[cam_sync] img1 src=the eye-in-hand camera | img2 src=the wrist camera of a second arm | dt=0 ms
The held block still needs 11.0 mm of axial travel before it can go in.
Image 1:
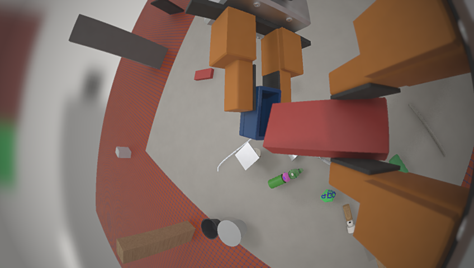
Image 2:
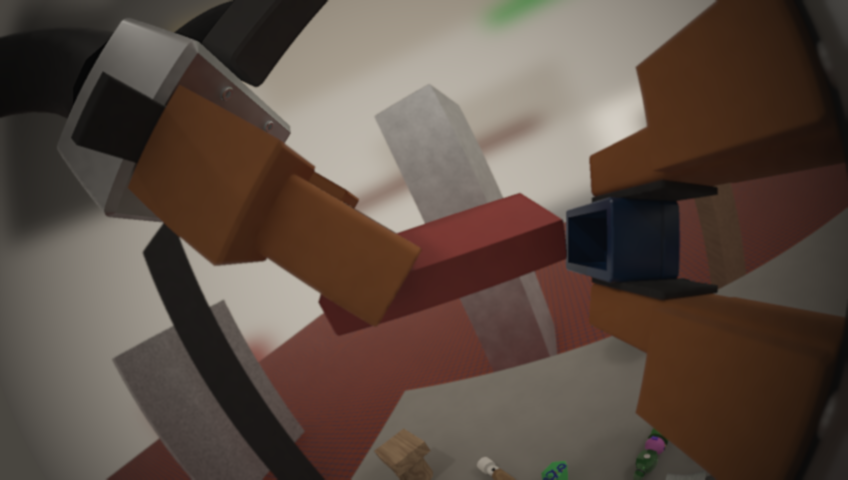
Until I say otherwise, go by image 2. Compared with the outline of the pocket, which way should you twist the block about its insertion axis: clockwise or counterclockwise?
Twist it counterclockwise.
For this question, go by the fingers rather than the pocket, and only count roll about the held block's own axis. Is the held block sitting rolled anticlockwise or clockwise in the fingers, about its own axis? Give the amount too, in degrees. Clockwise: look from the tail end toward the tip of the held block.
Clockwise, 24.4°
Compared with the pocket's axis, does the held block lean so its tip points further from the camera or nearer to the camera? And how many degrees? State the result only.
Further, 7.8°
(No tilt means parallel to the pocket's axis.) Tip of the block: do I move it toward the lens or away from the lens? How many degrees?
Toward the lens, 7.8°
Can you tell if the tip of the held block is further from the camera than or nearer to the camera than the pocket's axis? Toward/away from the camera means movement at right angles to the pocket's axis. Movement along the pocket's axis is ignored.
Further
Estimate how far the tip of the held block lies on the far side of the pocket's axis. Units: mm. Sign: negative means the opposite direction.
9.7
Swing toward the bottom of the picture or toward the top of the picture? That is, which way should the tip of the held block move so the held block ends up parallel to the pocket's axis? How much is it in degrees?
Down, 18.2°
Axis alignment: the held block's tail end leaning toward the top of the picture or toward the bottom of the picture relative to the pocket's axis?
Down
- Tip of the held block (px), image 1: (271, 128)
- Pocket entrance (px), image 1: (269, 113)
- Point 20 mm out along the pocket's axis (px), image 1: (288, 115)
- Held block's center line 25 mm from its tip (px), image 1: (307, 128)
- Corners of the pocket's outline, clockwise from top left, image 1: (262, 89), (278, 92), (275, 136), (258, 136)
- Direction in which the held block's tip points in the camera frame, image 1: [-0.75, -0.01, 0.66]
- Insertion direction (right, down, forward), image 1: [-0.50, -0.14, 0.86]
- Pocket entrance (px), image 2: (584, 239)
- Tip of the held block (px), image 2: (543, 221)
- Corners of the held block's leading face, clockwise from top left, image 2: (523, 194), (563, 220), (567, 254), (528, 222)
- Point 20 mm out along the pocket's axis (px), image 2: (523, 239)
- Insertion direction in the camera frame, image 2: [0.99, 0.00, -0.12]
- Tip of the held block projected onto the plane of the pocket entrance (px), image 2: (574, 221)
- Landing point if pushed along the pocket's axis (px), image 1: (261, 126)
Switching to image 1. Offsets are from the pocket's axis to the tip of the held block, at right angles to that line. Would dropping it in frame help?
No
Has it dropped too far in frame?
Yes
